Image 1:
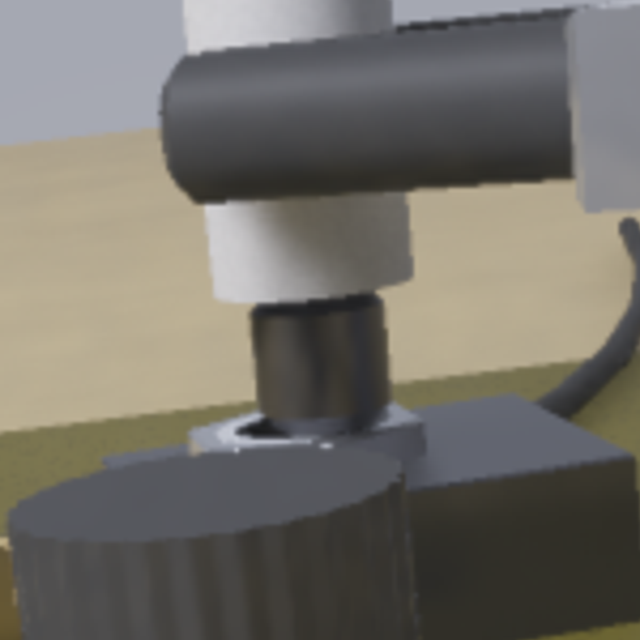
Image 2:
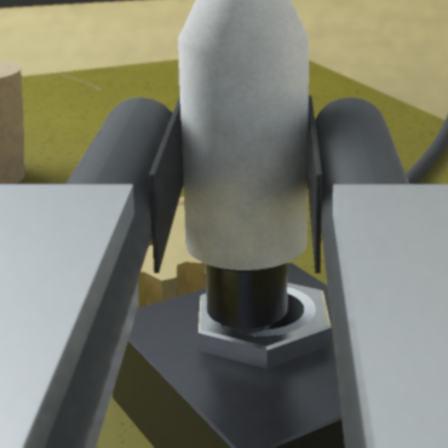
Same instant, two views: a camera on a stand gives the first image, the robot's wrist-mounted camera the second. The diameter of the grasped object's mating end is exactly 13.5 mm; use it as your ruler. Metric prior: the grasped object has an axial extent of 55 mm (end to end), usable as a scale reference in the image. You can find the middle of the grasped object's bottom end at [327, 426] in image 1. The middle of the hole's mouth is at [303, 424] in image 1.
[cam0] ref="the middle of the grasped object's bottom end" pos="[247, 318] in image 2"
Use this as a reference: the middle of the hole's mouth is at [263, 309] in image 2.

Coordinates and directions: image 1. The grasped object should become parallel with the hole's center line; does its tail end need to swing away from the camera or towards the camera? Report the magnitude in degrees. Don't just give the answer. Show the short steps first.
If it were straight, the grasped object would be seen about 79° from end-on
It's seen about 80° from end-on
Its tail end leans 80 - 79 = 1° away from the camera, so its lower end points towards the camera
=> Towards, 1°
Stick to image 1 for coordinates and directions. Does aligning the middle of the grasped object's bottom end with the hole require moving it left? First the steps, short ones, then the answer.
Lower end at [327, 426], hole at [303, 424]
Gap along the axis ≈ 0.2 mm
Pushed straight in, it lands at [327, 428]
Its miss has a component of 23.6 px right
Scale that way ≈ 9.94 px/mm
Offset = 23.6 / 9.94 = 2.4 mm
=> Yes
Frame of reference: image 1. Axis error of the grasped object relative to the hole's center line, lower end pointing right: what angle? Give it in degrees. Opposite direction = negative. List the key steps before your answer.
Lower end at [327, 426]
30 mm back along its center line: [298, 119]
If it were straight, that would be at [293, 119]
The difference has a component of 4.9 px right
At about 10.41 px/mm, that's 4.9 / 10.41 = 0.5 mm
Its tail end leans asin(0.5 / 30) = 1° that way, so its lower end points left
=> -1
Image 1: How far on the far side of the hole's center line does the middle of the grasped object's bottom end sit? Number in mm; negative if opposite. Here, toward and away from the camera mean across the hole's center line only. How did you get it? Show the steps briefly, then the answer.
Image 1: lower end at [327, 426], hole at [303, 424]
Image 2: lower end at [247, 318], hole at [263, 309]
Let g be the gap along the axis, d the offset away from image 1's camera, and s the offset to the right in image 1
s ≈ 2.4 mm
In image 1 it looks -0.5 mm out along the axis: 0.98 g + 0.19 d = -0.5
In image 2 it looks -2.7 mm across the axis (right is positive): 0.94 d + 0.35 s = -2.7
Solving: g = 0.2 mm, d = -3.8 mm
=> -3.8
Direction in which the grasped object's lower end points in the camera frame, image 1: [0.10, 0.95, 0.29]
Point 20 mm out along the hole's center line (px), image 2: [261, 200]
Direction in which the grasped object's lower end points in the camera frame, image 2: [0.00, 0.95, 0.30]
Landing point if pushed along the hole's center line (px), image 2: [247, 319]
